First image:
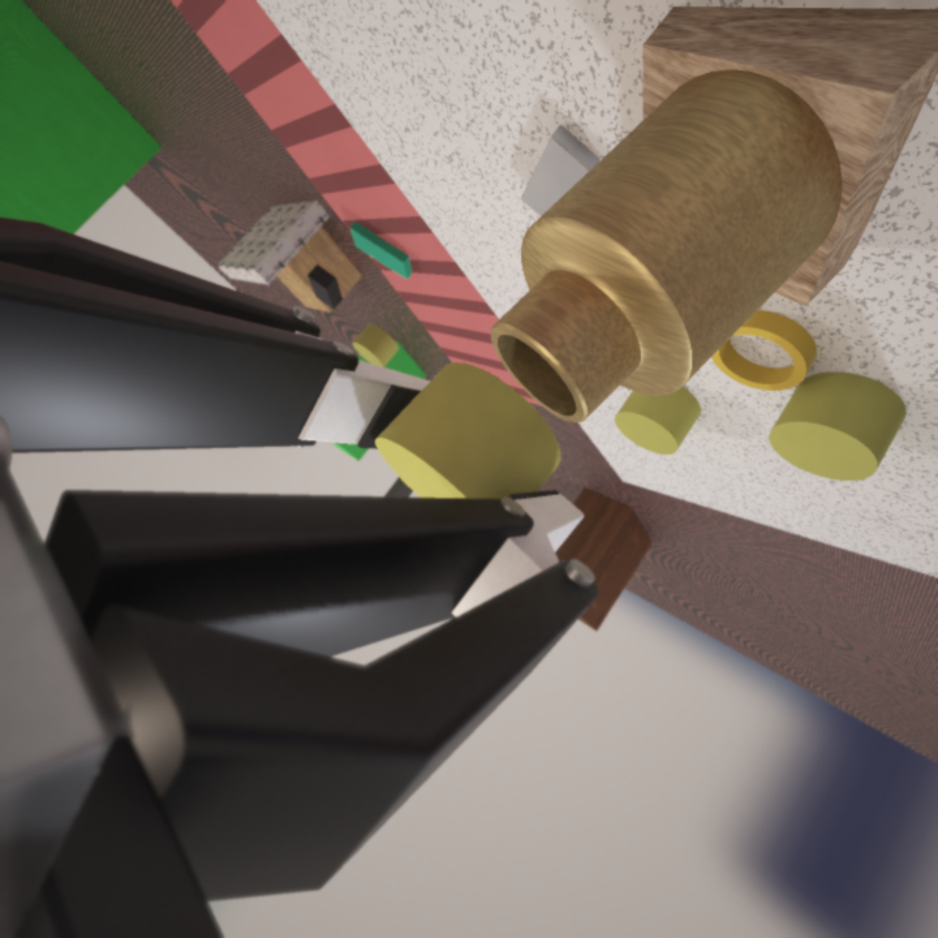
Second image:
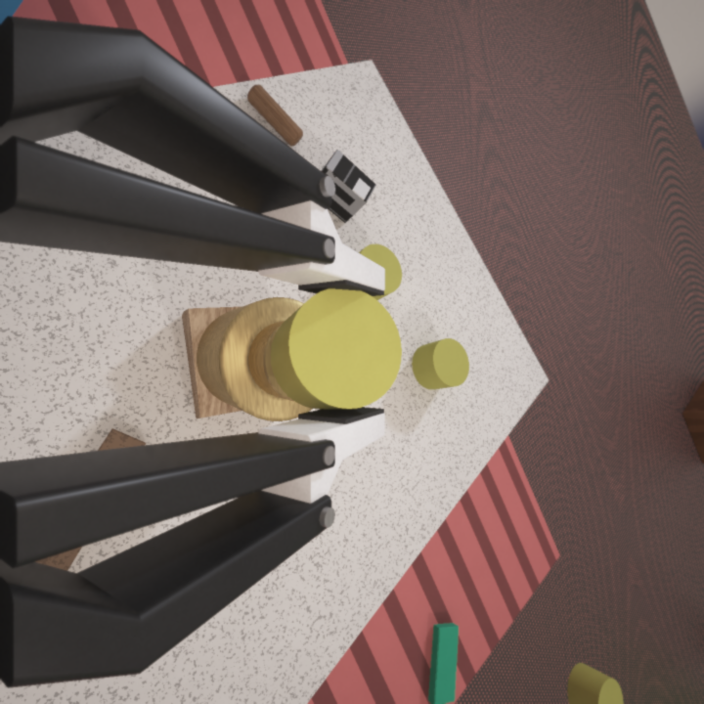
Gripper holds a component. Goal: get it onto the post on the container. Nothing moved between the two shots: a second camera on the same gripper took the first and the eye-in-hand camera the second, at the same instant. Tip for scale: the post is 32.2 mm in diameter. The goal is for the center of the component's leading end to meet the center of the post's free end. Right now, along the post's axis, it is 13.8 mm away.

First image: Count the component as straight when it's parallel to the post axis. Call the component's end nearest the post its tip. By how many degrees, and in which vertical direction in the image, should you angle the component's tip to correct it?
4° down

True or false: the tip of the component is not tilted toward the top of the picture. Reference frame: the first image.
False
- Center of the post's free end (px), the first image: [535, 376]
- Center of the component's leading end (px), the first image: [499, 418]
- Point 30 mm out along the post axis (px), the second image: [344, 361]
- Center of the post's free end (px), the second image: [304, 360]
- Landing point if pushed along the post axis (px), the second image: [305, 357]
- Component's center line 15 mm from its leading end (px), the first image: [460, 463]

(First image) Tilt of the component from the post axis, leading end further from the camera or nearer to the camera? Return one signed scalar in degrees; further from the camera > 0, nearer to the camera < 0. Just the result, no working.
10

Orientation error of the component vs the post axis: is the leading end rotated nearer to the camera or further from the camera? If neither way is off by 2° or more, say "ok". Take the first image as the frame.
Further
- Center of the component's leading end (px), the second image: [321, 357]
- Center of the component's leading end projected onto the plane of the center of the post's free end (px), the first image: [539, 379]
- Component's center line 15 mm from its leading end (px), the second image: [337, 351]
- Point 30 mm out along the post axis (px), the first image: [448, 462]

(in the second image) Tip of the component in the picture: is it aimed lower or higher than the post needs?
lower
